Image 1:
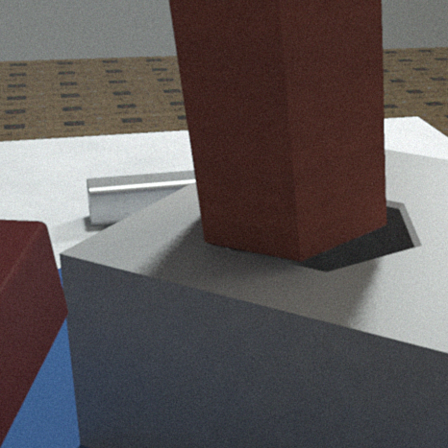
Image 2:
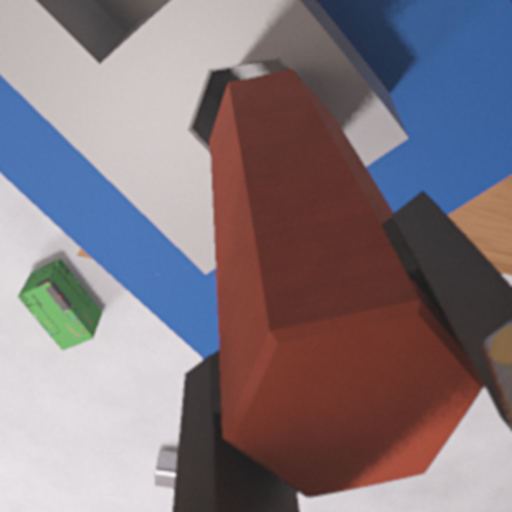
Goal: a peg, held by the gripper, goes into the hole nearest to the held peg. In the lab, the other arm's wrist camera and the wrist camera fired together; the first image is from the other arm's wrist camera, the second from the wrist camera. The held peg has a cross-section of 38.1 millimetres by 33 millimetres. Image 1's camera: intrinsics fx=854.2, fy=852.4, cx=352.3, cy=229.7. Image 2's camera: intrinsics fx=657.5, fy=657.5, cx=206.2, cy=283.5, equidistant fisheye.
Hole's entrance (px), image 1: [318, 223]
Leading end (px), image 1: [293, 213]
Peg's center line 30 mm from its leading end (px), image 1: [280, 62]
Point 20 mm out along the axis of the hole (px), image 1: [320, 123]
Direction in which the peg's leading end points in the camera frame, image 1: [0.04, 0.86, 0.50]
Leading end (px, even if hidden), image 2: [271, 126]
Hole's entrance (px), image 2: [255, 119]
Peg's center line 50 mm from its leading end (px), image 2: [292, 192]
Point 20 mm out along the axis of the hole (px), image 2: [252, 146]
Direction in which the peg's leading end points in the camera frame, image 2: [-0.01, -0.52, 0.85]
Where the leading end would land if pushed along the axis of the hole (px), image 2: [271, 123]
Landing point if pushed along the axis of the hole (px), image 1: [293, 225]
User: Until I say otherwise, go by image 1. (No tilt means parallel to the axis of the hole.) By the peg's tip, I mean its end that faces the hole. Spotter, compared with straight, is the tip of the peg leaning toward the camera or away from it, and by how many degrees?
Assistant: Away from the camera, 7°
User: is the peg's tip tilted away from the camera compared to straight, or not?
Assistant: yes
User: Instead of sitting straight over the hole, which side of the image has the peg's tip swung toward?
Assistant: Right
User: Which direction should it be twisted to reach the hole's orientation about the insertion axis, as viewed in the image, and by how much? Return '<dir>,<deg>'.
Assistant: clockwise,2
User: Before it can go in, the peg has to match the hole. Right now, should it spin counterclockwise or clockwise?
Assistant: clockwise
